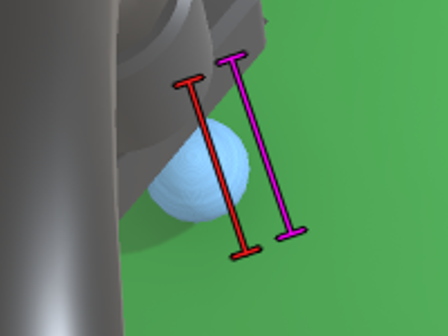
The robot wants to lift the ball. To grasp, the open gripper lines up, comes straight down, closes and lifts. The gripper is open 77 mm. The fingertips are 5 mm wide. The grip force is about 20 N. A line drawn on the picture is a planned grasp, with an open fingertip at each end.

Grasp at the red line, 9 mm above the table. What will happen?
It's held firmly, and lifts cleanly.
